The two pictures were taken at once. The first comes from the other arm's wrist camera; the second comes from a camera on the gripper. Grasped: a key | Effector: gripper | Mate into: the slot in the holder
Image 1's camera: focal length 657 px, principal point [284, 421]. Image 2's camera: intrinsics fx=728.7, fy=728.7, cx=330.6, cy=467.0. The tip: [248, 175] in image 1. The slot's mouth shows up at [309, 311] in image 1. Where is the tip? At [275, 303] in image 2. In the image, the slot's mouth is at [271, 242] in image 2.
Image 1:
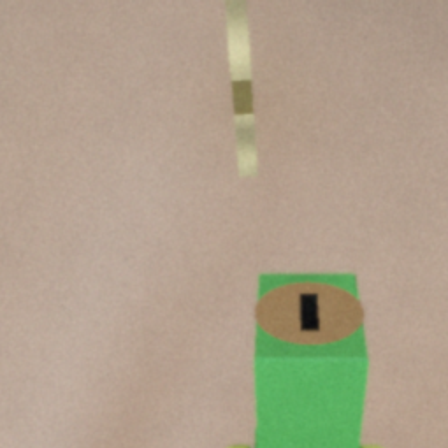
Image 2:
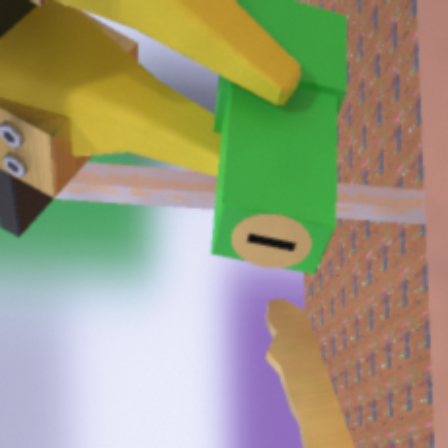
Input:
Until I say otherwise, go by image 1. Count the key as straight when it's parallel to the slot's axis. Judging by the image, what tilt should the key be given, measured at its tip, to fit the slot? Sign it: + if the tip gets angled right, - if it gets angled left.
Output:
-3°
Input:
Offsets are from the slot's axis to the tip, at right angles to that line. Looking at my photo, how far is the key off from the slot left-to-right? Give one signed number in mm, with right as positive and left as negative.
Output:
-7.1 mm
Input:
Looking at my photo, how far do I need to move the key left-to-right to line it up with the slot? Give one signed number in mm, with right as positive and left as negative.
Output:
+7.1 mm
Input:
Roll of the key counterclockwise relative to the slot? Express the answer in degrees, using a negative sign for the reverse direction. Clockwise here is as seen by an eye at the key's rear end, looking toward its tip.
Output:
4
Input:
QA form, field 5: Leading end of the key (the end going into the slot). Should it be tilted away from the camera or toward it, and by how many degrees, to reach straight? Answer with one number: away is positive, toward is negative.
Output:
18°
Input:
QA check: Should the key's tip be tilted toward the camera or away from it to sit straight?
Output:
The tip should be tilted 18° away from the camera.
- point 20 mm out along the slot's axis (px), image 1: [314, 155]
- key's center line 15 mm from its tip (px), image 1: [236, 15]
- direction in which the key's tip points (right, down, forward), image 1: [0.06, 0.90, 0.43]
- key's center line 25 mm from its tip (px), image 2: [322, 441]
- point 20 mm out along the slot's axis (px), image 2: [266, 338]
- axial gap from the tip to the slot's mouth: 17.9 mm
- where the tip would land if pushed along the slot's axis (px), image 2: [279, 214]
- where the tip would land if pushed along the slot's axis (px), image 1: [253, 313]
